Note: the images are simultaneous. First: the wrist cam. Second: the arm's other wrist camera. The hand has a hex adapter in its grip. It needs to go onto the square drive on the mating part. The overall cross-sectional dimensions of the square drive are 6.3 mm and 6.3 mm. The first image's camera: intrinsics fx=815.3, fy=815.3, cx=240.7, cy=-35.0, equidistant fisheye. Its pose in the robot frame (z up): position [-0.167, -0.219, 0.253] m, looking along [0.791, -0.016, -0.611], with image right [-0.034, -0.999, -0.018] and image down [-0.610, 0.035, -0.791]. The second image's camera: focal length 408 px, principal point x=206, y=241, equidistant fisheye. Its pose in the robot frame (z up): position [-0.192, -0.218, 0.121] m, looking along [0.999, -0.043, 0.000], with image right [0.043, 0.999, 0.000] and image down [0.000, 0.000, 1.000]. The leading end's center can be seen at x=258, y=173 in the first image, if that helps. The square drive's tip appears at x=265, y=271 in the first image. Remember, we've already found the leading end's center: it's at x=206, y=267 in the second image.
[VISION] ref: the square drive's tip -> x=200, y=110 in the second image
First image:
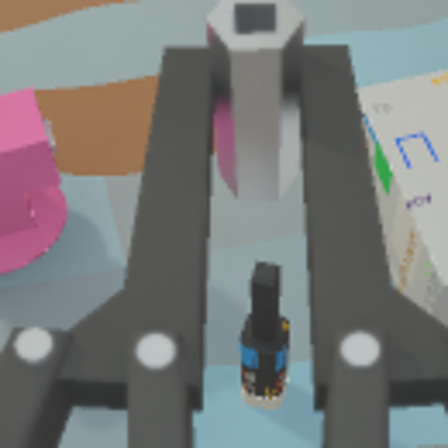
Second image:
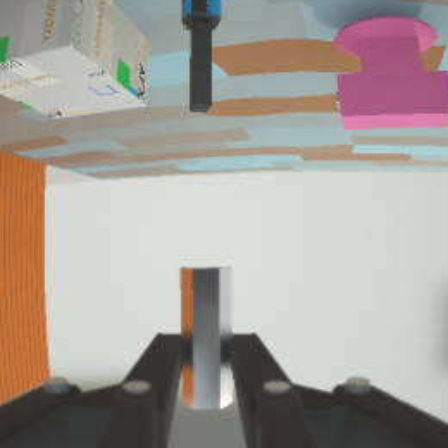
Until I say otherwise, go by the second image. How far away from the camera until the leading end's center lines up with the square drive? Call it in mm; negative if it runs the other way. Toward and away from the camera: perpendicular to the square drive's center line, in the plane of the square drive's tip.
8
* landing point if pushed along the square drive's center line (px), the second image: x=206, y=102
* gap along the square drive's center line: 51 mm
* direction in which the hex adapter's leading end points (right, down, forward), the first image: [0.03, 0.76, 0.65]
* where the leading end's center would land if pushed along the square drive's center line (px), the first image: x=258, y=299
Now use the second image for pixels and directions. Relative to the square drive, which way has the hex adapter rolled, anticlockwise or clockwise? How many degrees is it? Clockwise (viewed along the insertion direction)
anticlockwise, 15.4 deg
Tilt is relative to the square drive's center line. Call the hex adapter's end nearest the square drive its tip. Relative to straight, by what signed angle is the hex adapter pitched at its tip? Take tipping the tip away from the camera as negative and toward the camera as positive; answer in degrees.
-3.0°
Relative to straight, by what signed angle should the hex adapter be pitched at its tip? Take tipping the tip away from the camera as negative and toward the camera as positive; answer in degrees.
+3.0°
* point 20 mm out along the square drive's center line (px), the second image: x=200, y=169
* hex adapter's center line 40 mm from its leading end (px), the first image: x=255, y=25
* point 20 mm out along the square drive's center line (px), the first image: x=266, y=227
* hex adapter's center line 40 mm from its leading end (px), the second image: x=207, y=396
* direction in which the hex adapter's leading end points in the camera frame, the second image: [-0.01, -1.00, 0.05]
